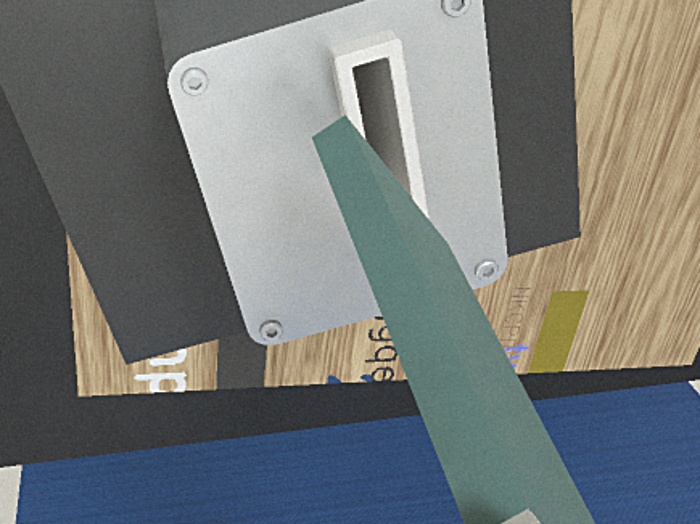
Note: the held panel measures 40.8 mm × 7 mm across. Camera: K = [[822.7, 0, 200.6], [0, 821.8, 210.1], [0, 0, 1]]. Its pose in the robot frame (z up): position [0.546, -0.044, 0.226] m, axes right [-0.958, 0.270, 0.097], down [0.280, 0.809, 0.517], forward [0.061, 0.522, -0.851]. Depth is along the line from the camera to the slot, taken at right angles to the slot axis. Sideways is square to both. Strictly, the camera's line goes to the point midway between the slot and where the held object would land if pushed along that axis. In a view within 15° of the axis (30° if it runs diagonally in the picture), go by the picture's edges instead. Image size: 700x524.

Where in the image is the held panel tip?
(384, 193)
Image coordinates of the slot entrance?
(386, 151)
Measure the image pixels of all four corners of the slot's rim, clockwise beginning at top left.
(352, 68), (388, 57), (416, 226), (384, 235)
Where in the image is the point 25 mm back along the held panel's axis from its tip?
(429, 290)
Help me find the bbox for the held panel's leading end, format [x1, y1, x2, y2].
[311, 114, 447, 261]
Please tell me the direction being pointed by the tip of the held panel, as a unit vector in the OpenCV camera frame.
[-0.13, -0.64, 0.76]
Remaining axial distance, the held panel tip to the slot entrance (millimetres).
20 mm
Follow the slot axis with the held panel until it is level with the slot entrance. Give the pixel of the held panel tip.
(356, 144)
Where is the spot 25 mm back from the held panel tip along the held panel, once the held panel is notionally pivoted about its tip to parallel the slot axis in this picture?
(429, 271)
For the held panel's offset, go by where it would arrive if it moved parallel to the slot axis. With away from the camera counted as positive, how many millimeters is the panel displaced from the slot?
-5 mm
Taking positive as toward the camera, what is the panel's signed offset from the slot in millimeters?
+5 mm
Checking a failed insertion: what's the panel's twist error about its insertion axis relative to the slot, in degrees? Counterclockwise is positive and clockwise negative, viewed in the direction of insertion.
22.3°
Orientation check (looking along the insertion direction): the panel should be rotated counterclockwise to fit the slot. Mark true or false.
False
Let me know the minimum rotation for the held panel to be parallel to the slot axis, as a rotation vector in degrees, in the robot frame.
[9, -1, 0]
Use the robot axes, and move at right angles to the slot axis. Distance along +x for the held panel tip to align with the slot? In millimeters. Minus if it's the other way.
-6
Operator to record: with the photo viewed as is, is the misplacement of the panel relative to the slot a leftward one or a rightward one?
Leftward
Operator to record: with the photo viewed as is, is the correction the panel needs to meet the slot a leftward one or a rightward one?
Rightward
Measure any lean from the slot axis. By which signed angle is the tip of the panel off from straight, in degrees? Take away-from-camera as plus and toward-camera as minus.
-8.4°
